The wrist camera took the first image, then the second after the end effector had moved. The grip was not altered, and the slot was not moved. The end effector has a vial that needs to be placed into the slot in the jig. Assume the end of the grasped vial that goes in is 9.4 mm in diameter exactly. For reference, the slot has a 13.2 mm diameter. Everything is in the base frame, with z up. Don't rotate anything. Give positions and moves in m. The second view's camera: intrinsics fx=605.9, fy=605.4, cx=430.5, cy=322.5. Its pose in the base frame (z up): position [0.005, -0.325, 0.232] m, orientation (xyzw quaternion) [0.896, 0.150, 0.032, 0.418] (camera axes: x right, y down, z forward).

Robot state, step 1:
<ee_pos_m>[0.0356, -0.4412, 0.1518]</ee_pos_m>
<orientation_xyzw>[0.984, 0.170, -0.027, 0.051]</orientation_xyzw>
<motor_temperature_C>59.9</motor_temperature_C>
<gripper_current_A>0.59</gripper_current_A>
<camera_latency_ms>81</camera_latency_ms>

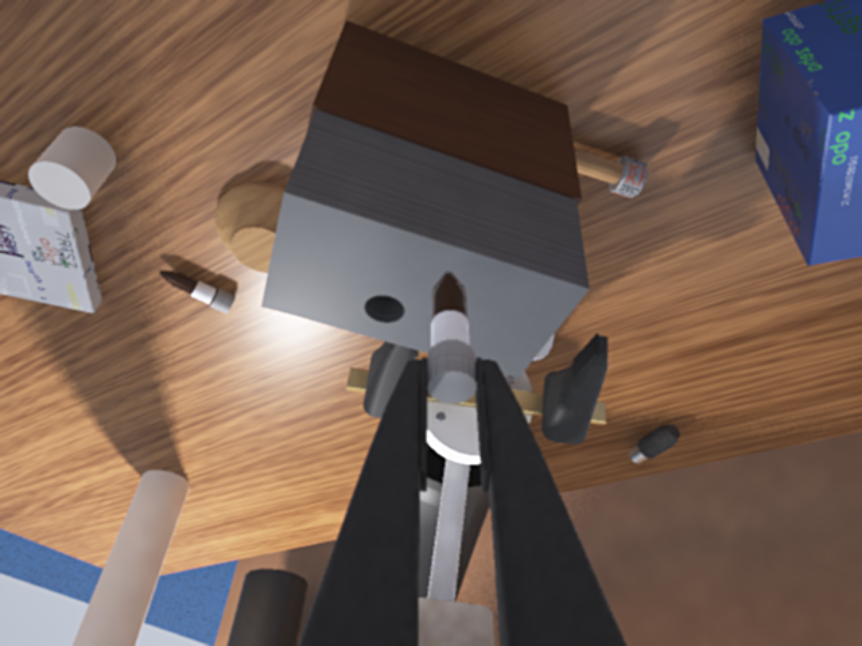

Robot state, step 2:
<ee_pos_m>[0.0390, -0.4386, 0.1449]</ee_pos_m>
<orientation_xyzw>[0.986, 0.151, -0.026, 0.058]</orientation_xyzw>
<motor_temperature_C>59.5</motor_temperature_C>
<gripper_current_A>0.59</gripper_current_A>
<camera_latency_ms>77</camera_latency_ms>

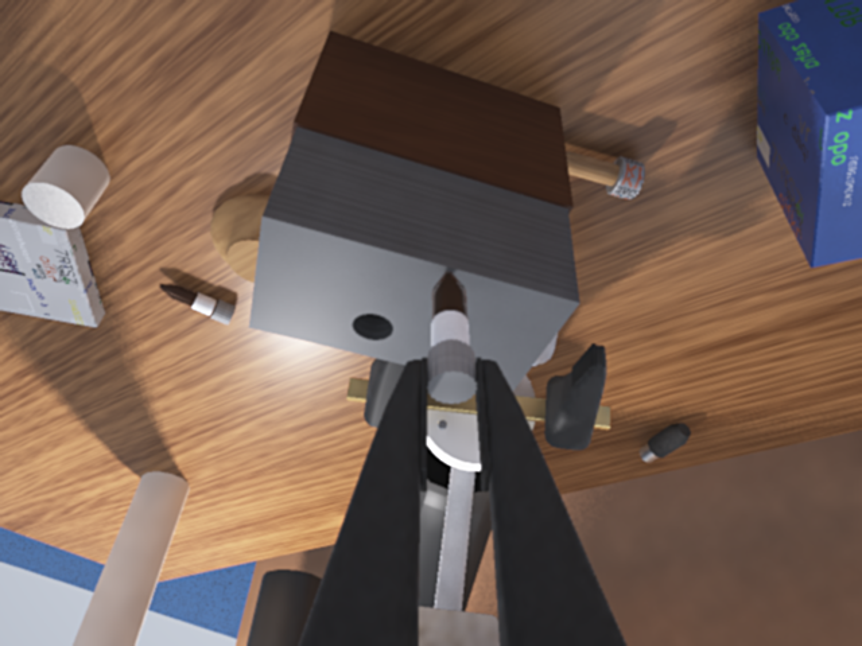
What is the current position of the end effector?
[0.0390, -0.4386, 0.1449]
